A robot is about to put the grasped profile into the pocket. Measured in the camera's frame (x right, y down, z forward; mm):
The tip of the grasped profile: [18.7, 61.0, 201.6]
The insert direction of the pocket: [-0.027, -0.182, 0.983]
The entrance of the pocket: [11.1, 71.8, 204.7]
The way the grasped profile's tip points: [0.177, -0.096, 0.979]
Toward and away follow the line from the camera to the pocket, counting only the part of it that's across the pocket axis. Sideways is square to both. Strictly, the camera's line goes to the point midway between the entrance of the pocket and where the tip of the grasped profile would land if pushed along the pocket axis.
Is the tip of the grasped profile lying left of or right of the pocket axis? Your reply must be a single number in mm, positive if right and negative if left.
+9.6
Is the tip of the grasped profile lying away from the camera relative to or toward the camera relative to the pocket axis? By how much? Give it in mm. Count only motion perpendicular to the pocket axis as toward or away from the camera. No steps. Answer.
9.6 mm toward
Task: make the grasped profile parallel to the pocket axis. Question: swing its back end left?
no
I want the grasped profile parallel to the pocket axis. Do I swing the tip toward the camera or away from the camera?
toward
